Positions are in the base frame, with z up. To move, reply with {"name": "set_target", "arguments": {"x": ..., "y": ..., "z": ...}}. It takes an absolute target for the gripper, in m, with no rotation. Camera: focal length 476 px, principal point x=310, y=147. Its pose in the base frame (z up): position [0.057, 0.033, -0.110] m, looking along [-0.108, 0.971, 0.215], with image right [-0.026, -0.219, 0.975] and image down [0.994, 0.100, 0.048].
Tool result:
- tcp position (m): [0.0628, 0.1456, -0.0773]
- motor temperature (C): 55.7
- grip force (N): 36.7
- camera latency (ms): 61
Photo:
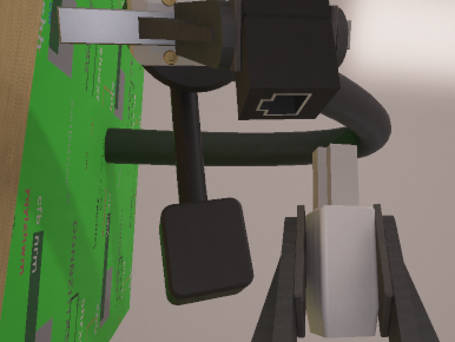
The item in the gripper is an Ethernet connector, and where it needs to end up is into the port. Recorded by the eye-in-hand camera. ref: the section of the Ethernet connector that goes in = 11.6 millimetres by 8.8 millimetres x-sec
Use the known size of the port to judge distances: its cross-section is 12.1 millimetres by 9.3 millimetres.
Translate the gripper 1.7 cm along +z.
{"name": "set_target", "arguments": {"x": 0.0628, "y": 0.1456, "z": -0.0603}}
